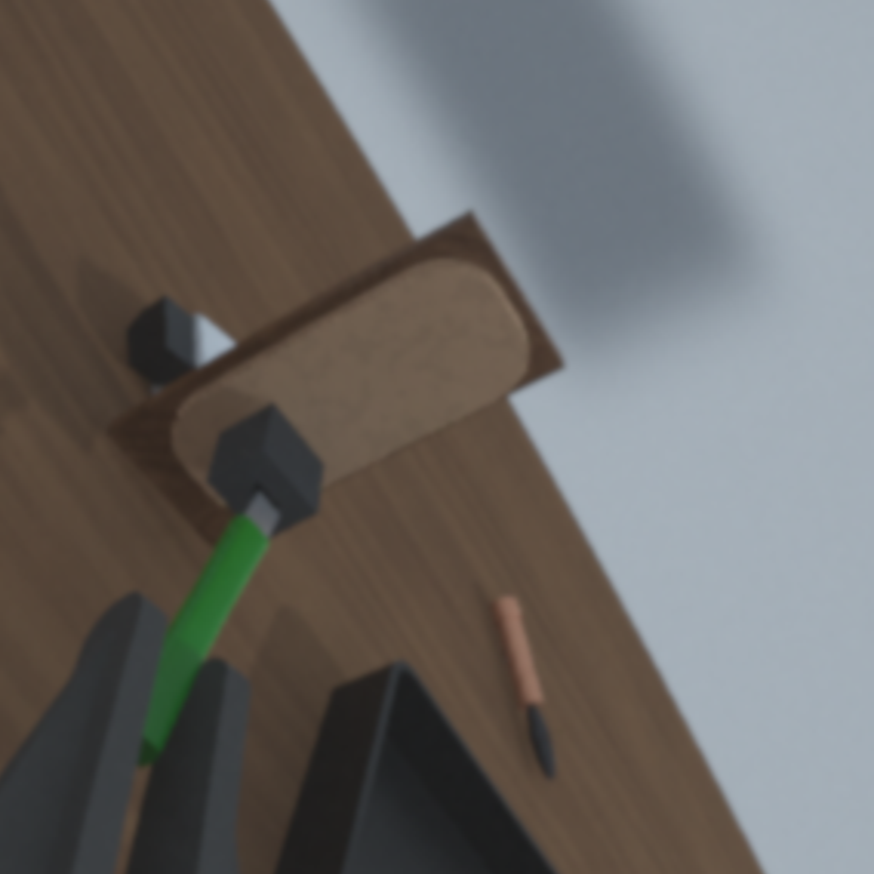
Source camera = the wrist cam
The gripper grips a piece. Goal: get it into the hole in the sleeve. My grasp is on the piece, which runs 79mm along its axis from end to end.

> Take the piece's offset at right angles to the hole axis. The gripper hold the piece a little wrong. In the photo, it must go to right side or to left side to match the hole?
Left side
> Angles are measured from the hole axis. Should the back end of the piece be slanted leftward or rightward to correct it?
It should be slanted rightward.
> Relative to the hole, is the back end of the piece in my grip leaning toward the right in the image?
No
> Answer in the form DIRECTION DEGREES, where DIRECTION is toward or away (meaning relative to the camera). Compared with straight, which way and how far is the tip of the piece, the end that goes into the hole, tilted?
away 12
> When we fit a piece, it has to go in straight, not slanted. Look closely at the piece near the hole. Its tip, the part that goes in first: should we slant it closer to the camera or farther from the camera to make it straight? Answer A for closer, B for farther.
A
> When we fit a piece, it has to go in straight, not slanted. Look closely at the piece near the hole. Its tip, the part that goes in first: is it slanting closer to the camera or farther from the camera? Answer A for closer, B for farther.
B
